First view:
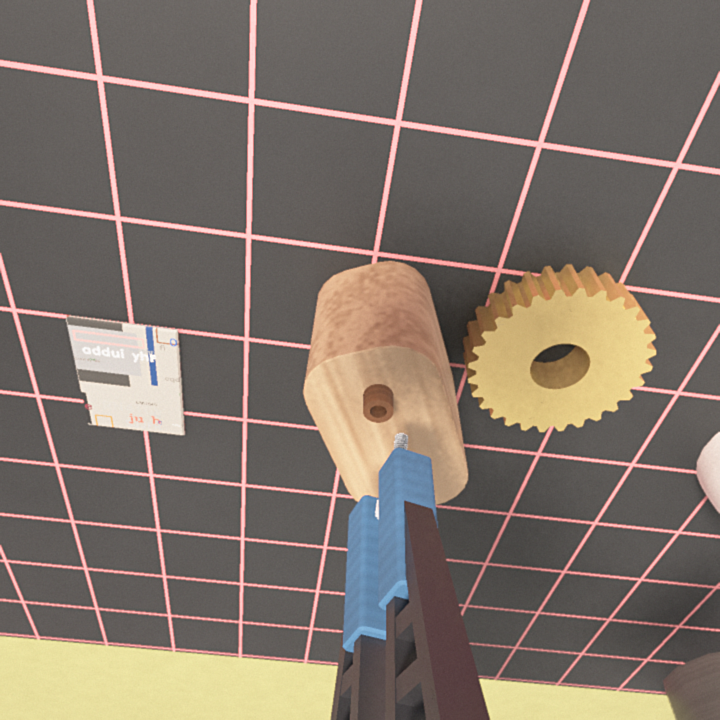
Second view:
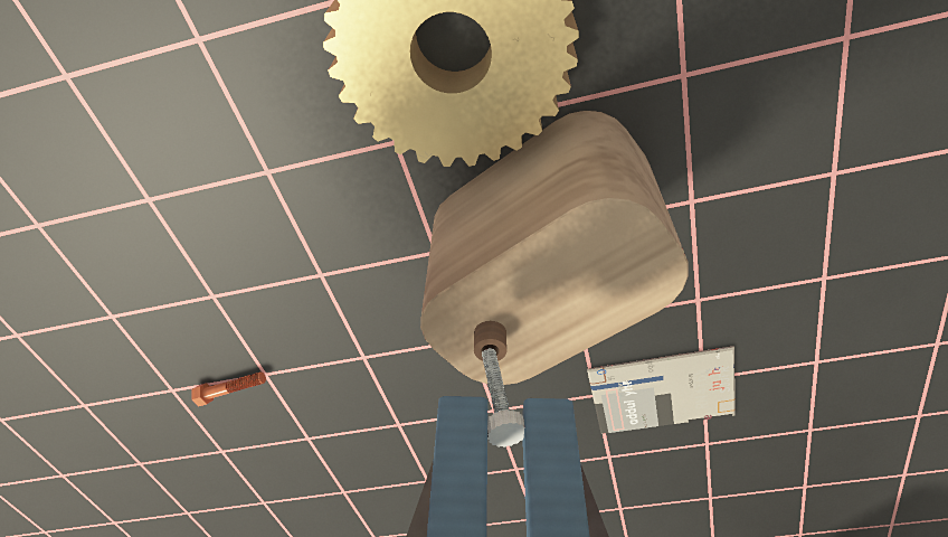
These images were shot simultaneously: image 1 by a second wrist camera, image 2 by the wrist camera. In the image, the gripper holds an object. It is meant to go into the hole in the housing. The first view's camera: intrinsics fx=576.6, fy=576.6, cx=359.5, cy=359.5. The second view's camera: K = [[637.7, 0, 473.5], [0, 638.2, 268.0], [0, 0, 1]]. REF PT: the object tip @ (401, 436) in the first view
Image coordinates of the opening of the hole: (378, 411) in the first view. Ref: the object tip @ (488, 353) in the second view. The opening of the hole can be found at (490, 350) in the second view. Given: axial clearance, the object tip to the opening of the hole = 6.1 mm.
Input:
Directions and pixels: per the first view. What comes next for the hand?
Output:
Swing the object's tail end 7° right and 8° to the near side, pivoting on its tip. Shift the object 5.2 mm left and 2.0 mm to the near side. Then guide it straight in.
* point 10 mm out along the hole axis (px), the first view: (378, 443)
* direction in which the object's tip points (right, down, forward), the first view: [0.14, -0.72, 0.68]
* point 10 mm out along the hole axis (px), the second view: (490, 386)
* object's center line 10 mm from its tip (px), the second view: (497, 392)
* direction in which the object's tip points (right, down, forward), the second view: [-0.15, -0.64, 0.75]
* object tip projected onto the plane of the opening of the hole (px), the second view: (488, 332)
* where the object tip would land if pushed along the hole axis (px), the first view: (400, 417)
